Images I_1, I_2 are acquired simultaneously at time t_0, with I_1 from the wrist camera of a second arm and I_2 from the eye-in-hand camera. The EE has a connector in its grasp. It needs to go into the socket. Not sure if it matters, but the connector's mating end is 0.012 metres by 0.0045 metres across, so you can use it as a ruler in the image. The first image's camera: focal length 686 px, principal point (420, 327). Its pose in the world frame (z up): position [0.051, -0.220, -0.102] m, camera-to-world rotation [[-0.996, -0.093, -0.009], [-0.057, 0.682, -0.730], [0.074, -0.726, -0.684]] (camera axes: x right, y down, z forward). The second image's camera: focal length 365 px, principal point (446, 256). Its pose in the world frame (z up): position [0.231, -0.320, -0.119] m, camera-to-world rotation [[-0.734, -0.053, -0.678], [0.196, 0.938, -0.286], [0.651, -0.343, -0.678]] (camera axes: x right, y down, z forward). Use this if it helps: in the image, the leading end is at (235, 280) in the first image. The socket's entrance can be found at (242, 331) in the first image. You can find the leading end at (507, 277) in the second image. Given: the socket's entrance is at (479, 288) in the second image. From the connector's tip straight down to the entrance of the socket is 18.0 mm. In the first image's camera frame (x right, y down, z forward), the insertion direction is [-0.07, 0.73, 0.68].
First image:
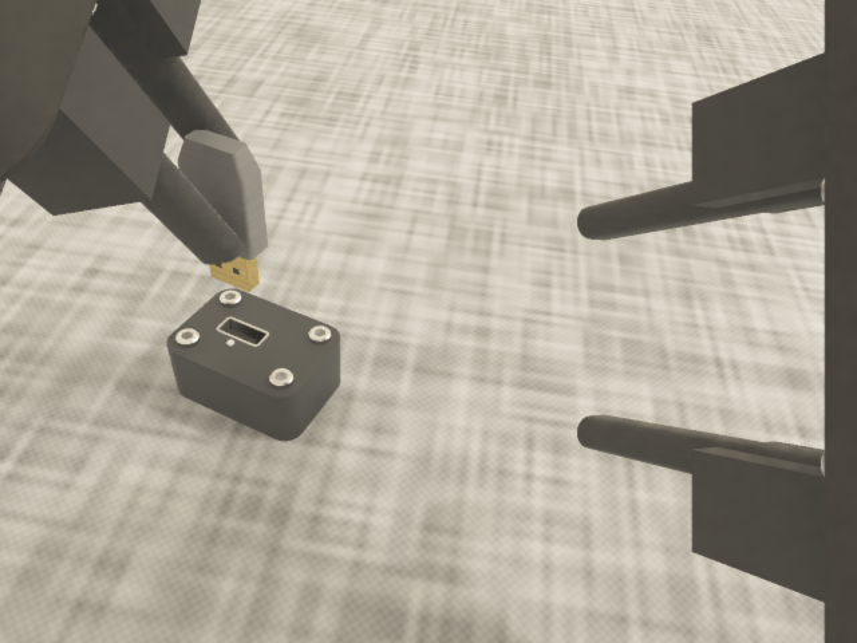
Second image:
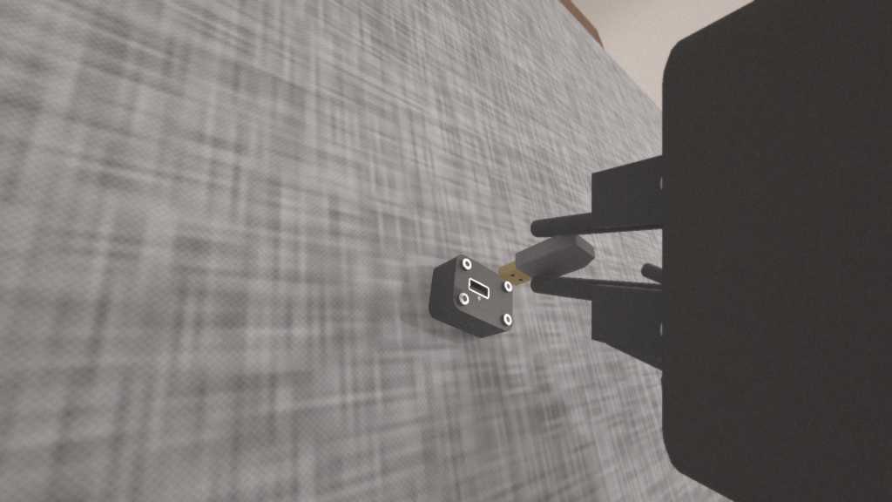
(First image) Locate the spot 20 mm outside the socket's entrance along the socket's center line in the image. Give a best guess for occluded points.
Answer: (234, 274)
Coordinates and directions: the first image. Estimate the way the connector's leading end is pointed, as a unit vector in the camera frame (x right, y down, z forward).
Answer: [-0.07, 0.73, 0.68]
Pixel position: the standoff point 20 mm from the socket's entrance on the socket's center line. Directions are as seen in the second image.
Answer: (510, 275)
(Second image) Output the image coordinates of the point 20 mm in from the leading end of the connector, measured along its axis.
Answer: (543, 262)
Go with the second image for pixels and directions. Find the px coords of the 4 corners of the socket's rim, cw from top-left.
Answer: (470, 279), (488, 288), (487, 297), (469, 288)
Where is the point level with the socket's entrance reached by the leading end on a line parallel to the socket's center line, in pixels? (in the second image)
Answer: (478, 288)
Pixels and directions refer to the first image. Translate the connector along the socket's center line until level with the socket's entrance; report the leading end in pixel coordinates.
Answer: (242, 331)
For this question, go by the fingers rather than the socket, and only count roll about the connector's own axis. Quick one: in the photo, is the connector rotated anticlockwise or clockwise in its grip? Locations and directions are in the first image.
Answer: It's rotated clockwise in its grip.
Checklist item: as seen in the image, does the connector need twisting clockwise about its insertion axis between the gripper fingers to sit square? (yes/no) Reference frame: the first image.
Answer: No
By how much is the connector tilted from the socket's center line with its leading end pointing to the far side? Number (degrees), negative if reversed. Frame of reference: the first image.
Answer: 0
